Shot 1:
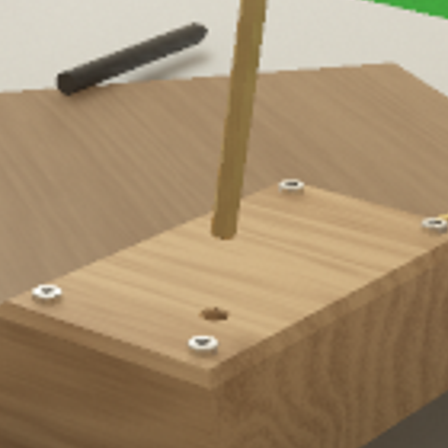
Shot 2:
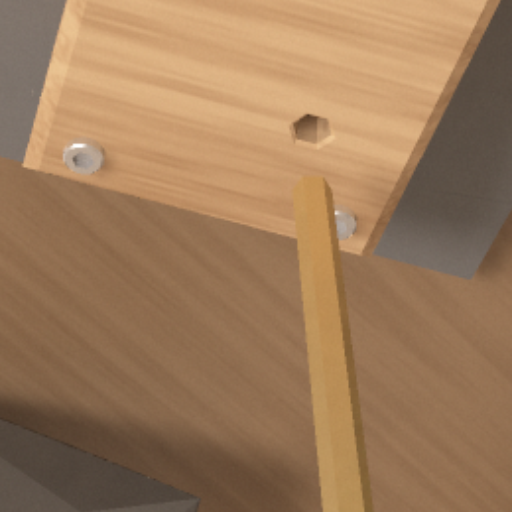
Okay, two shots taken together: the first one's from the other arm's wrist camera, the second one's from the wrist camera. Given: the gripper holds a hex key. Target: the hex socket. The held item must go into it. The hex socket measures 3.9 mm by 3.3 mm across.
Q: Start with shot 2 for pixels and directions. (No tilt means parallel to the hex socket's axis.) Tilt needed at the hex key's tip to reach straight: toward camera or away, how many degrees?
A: Toward, 4°

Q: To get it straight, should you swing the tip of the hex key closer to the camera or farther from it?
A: closer

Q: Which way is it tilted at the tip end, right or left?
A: left

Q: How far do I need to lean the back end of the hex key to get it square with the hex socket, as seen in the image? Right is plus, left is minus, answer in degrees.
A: -5°

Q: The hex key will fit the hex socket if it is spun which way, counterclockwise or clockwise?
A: clockwise

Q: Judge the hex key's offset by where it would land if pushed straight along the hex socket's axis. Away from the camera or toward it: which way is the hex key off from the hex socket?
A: toward

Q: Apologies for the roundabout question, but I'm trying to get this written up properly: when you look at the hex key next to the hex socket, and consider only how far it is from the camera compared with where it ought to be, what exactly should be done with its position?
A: Move it farther from the camera
